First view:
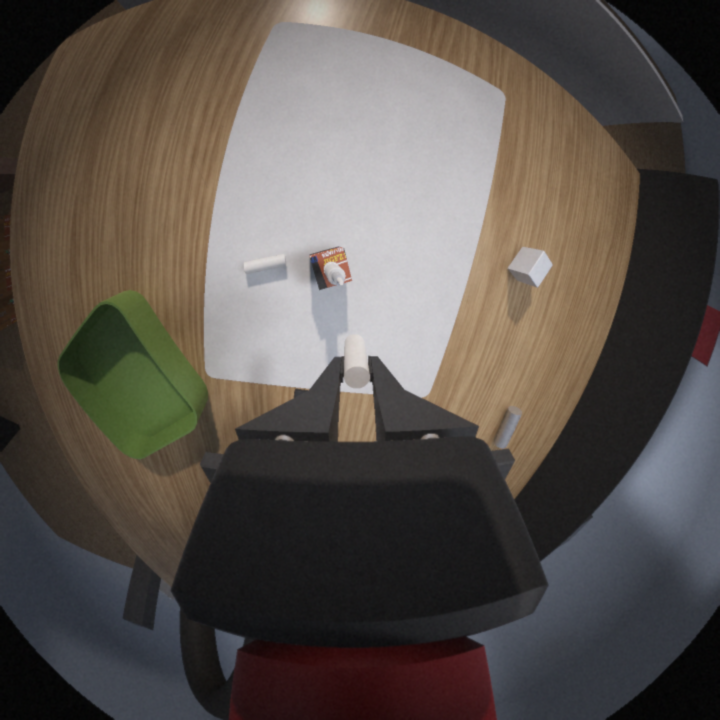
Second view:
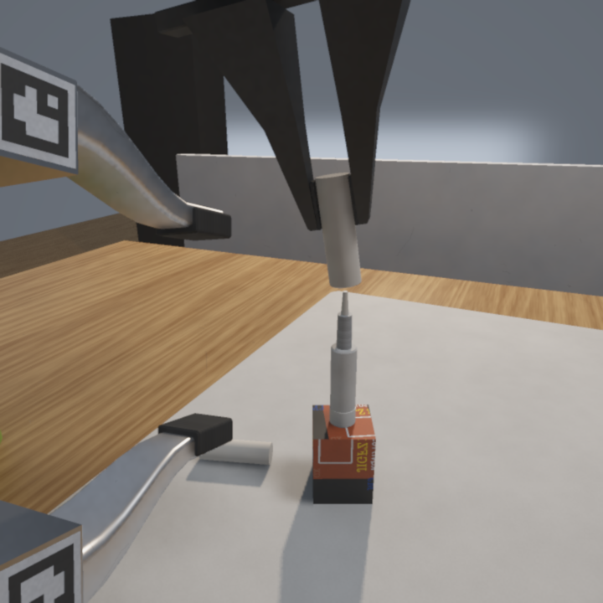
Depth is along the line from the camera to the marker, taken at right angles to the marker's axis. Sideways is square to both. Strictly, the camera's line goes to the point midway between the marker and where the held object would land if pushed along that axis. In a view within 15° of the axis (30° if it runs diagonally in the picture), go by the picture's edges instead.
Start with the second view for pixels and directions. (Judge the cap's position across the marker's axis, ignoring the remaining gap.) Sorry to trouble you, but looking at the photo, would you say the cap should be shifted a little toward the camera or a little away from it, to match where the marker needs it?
away
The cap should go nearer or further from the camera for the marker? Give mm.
Further, 32.0 mm.
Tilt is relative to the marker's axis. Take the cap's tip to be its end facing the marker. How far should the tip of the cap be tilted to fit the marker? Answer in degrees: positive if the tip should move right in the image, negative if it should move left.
-8°
